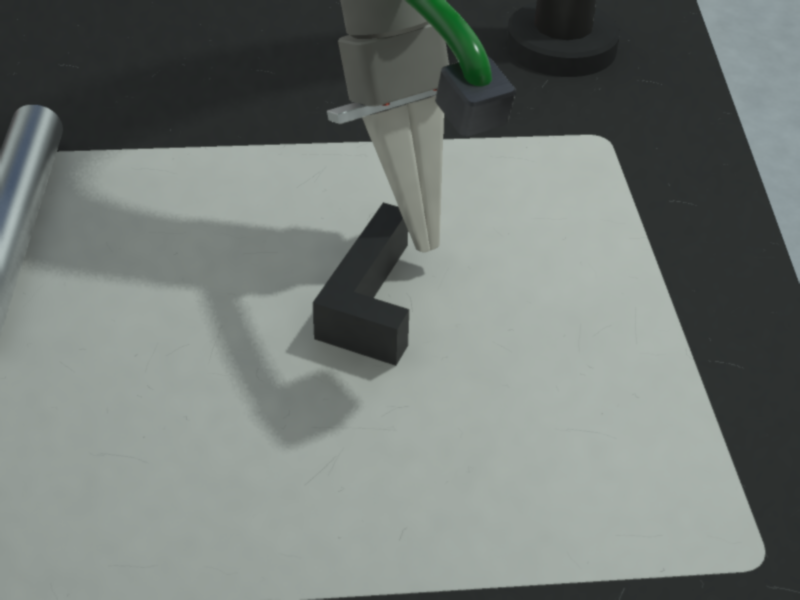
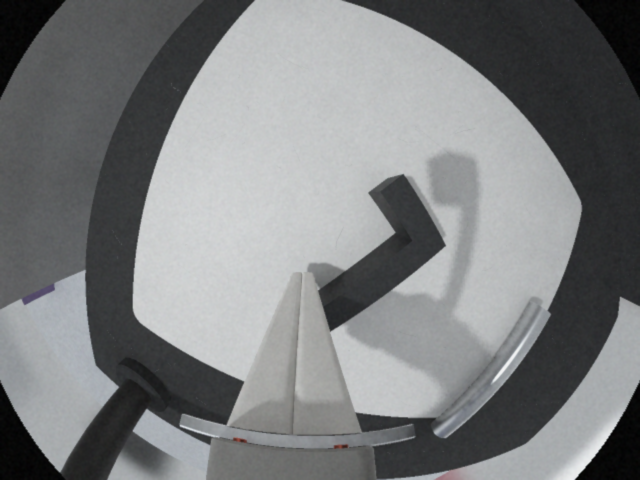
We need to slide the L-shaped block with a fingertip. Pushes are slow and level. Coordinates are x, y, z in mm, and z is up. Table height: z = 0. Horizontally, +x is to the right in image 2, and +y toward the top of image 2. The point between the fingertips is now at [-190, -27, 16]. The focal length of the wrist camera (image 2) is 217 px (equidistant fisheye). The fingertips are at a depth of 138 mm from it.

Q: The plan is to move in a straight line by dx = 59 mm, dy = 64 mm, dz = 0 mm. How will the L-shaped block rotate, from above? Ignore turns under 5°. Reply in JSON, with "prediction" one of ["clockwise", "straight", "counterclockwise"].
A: {"prediction": "clockwise"}
